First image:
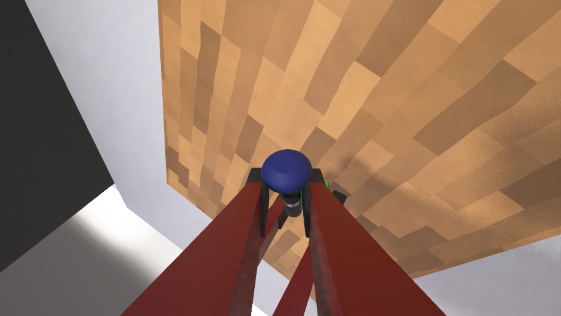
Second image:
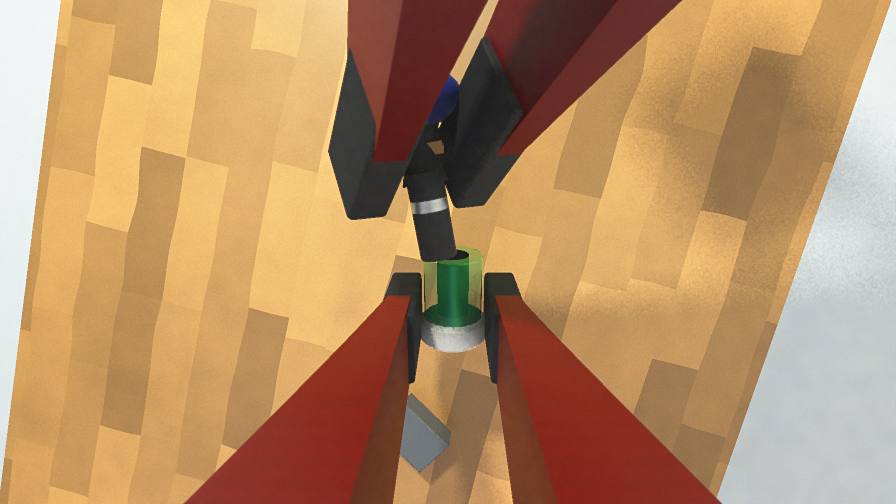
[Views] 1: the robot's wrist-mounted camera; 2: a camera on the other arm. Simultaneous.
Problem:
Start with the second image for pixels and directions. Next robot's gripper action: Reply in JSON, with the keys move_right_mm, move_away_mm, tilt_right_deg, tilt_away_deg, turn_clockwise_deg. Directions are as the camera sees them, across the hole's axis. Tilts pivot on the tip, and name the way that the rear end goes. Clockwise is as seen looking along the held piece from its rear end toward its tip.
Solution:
{"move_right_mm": 3.9, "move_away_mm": 22.0, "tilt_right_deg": 10, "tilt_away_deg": -6, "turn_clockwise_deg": 0}
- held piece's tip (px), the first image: (294, 210)
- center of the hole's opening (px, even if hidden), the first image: (315, 187)
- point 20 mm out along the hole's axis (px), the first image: (317, 173)
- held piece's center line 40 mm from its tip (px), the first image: (286, 170)
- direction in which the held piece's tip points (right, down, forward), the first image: [0.12, 0.60, 0.79]
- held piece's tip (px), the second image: (439, 256)
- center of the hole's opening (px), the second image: (452, 254)
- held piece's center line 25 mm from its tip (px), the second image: (421, 160)
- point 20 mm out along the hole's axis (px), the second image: (452, 190)
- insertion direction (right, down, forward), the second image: [0.00, 0.94, 0.34]
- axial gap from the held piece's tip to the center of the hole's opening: 7.1 mm
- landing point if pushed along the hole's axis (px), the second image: (439, 282)
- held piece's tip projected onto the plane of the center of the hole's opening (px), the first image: (293, 214)
